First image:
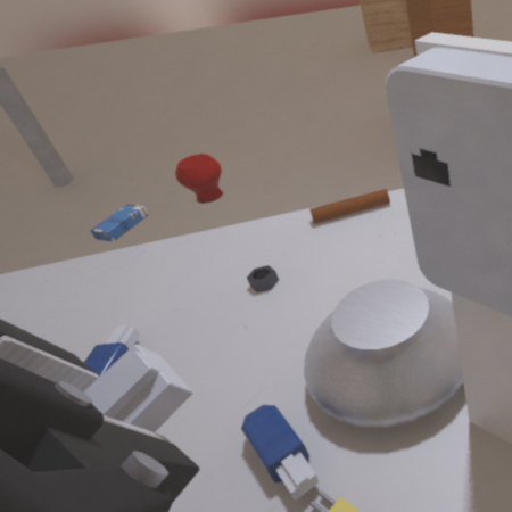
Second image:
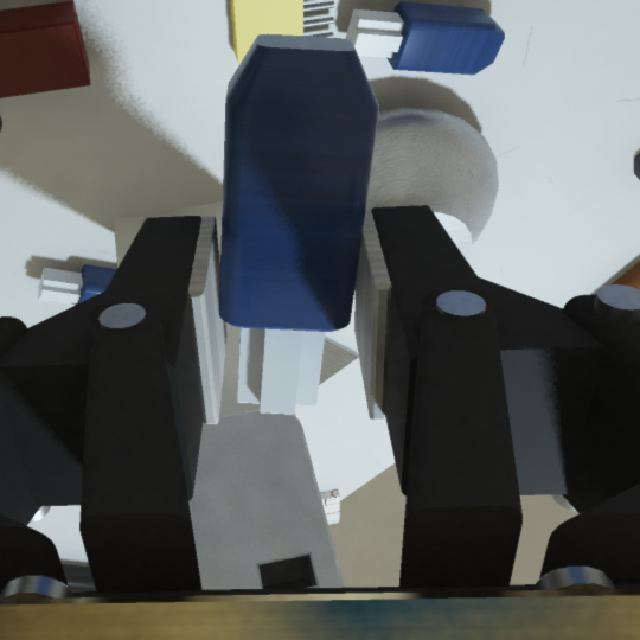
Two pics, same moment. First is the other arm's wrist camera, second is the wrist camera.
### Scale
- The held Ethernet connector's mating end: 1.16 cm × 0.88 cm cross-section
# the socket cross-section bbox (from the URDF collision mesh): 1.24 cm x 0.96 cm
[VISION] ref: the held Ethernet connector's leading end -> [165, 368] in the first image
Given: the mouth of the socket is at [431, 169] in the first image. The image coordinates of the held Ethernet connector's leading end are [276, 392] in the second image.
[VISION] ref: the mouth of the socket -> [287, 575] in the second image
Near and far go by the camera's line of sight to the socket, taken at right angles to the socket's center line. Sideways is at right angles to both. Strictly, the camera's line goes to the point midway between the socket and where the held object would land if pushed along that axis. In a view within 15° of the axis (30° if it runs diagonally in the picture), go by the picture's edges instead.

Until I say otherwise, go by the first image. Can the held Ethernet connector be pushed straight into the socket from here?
Not yet. Tilt the held Ethernet connector's back end 8° toward the top of the picture and 20° toward the viewer, pivoting on its tip. Twist it 11° anticlockwise, as seen from its back end. Then guide it straight in.
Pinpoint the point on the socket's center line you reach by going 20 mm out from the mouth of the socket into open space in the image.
[382, 206]
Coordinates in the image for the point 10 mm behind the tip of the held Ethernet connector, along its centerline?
[117, 414]
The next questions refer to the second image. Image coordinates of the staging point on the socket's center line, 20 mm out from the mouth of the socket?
[285, 542]
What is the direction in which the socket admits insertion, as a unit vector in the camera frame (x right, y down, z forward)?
[0.07, 0.63, 0.77]
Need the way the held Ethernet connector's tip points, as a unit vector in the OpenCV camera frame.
[-0.05, 0.87, 0.49]
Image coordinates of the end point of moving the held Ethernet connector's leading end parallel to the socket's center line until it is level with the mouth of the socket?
[288, 574]
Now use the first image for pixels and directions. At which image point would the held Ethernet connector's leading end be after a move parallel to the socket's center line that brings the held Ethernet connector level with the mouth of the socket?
[429, 169]
